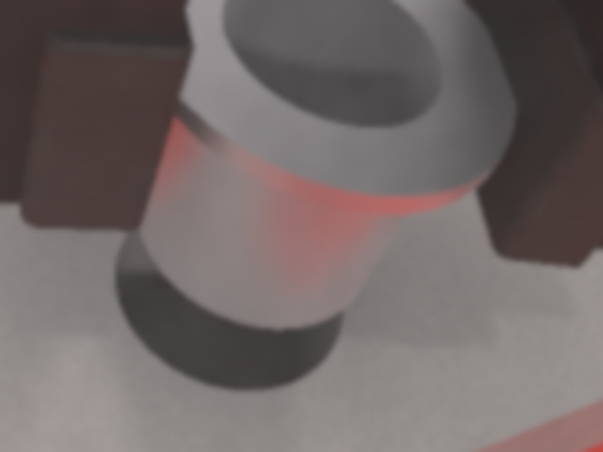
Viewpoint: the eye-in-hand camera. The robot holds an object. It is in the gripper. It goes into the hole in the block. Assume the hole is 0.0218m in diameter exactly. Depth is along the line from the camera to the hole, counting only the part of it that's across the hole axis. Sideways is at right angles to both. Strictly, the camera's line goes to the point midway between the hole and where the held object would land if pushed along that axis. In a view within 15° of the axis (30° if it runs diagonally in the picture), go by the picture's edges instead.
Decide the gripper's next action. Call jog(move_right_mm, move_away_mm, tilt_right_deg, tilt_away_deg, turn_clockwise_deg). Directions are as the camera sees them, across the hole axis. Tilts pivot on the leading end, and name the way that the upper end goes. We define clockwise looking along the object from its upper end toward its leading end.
jog(-0.1, -2.6, -2, -1, 0)
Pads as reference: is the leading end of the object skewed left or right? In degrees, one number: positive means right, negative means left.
0.0
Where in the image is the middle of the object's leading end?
(255, 225)
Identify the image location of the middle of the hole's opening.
(231, 287)
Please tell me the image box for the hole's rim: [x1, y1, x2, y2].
[114, 194, 343, 391]
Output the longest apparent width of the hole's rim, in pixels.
236 px
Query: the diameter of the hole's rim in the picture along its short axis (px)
187 px
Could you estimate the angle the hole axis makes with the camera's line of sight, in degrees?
36.0°
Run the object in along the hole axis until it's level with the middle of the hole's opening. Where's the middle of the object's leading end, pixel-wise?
(239, 267)
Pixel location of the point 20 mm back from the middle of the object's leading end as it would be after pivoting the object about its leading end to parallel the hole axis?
(311, 71)
